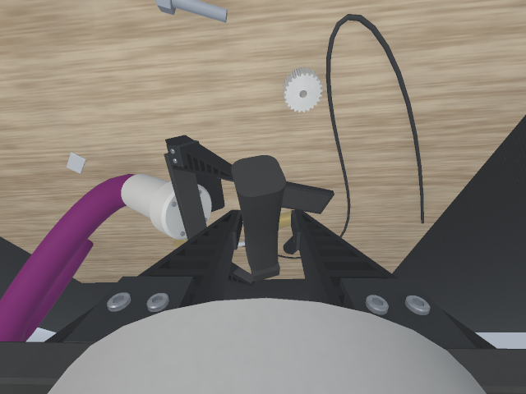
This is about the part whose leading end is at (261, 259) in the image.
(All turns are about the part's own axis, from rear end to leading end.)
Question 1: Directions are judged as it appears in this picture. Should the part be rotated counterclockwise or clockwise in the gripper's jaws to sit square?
Clockwise

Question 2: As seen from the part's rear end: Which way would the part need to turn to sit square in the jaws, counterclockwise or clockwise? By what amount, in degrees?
16° clockwise

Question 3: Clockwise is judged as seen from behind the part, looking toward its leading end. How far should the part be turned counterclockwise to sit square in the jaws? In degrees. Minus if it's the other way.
-16
